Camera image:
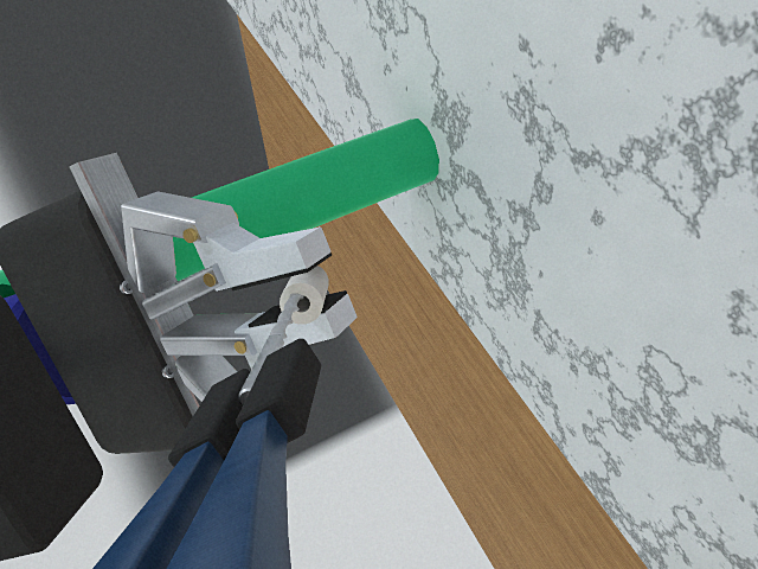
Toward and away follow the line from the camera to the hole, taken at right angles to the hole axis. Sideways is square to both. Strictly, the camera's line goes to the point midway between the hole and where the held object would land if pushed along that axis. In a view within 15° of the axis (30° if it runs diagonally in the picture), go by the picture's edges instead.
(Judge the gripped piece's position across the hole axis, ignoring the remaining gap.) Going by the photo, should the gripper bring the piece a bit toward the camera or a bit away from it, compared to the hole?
A bit away from the camera, 2 mm.
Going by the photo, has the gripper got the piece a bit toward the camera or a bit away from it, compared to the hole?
A bit toward the camera, 2 mm.
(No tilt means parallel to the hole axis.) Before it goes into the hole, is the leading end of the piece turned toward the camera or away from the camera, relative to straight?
toward
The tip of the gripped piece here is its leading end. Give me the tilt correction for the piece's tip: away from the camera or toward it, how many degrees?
Away from the camera, 2°
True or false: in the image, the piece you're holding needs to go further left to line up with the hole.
False
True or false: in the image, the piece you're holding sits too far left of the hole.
True
